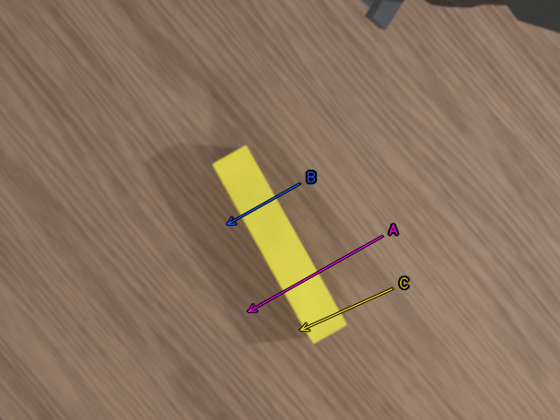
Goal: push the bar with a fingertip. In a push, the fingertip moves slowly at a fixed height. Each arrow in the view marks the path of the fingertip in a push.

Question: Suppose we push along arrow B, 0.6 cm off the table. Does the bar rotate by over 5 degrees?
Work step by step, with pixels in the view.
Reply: The push goes from [299, 183] to [227, 224].
In the view, it goes mostly left.
The center of mass is at [278, 243].
The push's line passes above the center of mass.
Pushing left, above the center of mass, turns it counterclockwise.
Answer: Yes.
